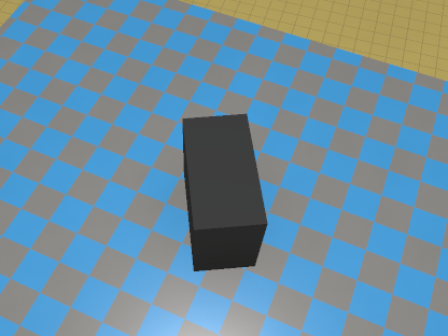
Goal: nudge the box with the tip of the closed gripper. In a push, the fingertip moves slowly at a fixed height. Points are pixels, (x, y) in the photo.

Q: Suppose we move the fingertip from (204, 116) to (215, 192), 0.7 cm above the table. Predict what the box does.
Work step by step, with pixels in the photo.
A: In the photo, it goes mostly down.
The center of mass is at (219, 194). Projected to the push's height, it's at (218, 211).
The push's line passes through the center of mass.
Pushing down, through the center of mass, slides it with almost no turn.
Answer: It slides along with almost no turn.
